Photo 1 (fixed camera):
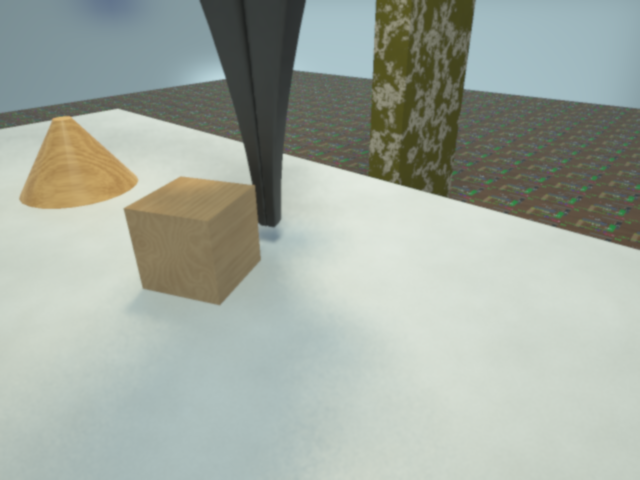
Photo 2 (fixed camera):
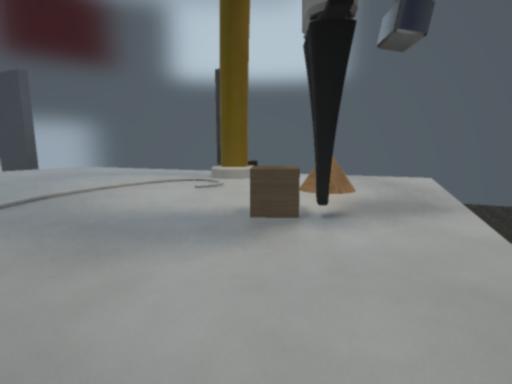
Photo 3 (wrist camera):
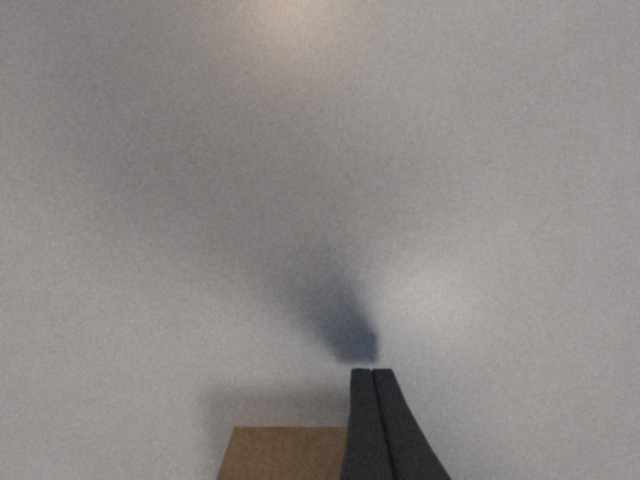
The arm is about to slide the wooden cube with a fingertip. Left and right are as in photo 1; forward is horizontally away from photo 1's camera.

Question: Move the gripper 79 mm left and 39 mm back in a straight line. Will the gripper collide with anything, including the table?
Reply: Yes.
